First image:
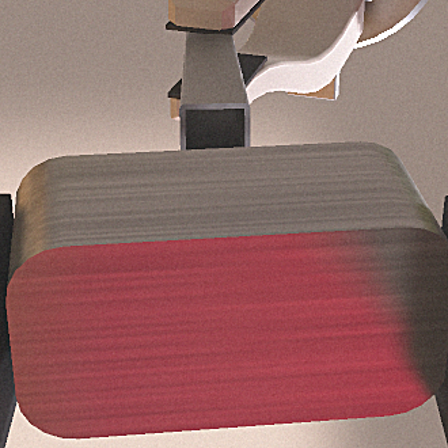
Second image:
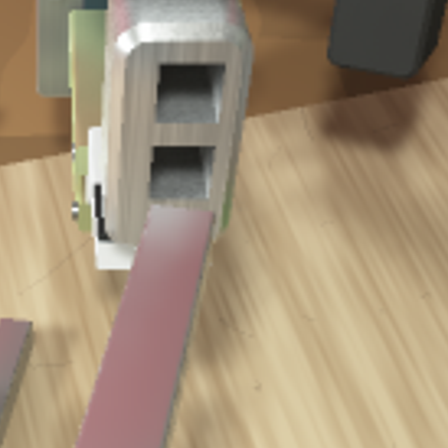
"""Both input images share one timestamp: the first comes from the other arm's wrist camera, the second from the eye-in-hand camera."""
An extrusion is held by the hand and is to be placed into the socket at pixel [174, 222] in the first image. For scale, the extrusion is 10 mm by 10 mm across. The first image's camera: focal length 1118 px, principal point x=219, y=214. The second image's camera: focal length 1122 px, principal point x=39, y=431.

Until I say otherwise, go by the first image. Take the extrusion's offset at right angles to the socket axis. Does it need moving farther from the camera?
No.

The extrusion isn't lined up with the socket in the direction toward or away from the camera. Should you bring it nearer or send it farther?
Nearer

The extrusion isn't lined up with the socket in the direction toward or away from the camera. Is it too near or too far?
Too far

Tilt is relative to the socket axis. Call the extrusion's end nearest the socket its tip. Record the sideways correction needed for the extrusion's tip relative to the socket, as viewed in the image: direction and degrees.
Right, 3°

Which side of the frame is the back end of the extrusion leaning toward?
Right

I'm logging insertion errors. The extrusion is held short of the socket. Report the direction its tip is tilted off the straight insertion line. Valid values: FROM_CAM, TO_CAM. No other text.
TO_CAM

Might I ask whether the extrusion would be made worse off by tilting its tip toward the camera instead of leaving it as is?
Yes

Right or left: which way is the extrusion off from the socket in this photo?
It's off to the right.
